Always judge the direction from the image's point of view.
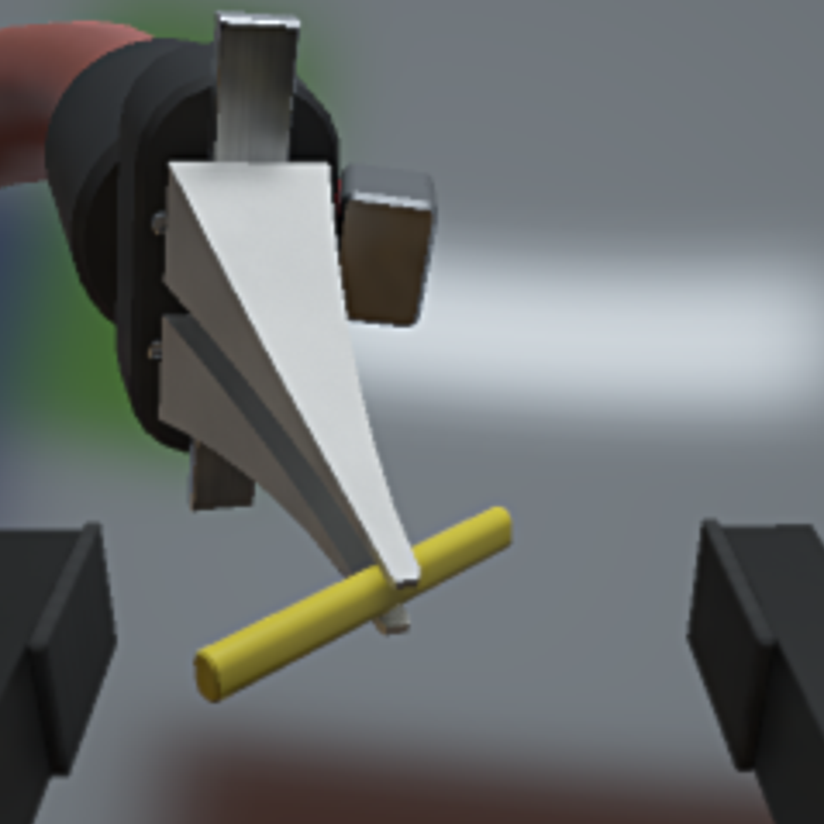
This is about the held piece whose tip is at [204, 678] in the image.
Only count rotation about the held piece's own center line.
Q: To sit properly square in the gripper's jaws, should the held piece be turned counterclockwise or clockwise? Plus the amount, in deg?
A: clockwise, 18°

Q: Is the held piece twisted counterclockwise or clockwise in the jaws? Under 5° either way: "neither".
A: counterclockwise
